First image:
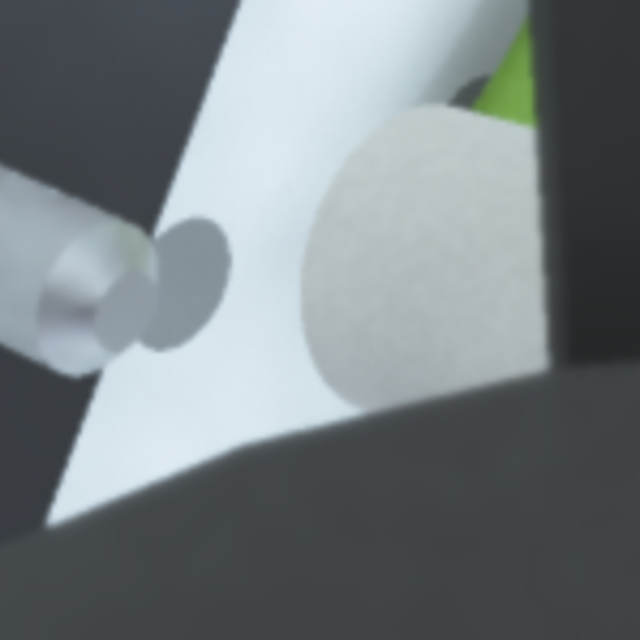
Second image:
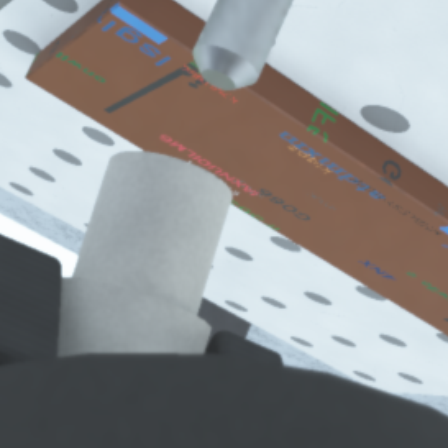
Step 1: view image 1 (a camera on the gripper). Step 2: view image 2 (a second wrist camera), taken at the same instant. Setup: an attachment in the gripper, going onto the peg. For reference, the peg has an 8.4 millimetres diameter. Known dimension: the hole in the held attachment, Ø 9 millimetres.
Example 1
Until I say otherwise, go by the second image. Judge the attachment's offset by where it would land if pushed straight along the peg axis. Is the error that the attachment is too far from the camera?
Yes
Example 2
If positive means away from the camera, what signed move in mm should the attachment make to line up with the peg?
-10.6 mm
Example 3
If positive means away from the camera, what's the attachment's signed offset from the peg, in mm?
+10.6 mm
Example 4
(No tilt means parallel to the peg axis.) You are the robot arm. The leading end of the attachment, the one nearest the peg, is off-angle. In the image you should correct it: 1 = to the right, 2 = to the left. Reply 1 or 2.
1
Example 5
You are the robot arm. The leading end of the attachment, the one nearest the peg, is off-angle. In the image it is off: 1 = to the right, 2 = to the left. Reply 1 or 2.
2
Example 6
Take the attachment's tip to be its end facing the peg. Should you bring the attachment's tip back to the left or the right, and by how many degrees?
The right, 7°
